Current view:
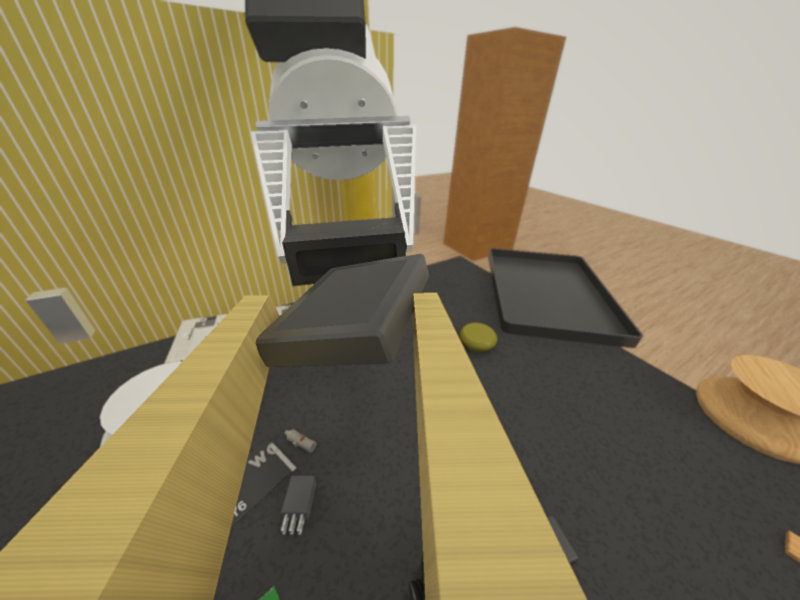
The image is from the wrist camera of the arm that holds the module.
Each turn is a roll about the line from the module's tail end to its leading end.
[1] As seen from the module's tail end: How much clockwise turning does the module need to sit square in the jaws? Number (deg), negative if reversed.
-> 16
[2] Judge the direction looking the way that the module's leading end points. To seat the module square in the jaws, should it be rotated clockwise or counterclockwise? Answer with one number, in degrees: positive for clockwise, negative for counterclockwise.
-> 16
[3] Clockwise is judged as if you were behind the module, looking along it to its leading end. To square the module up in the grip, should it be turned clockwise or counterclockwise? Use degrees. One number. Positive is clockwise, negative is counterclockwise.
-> 16
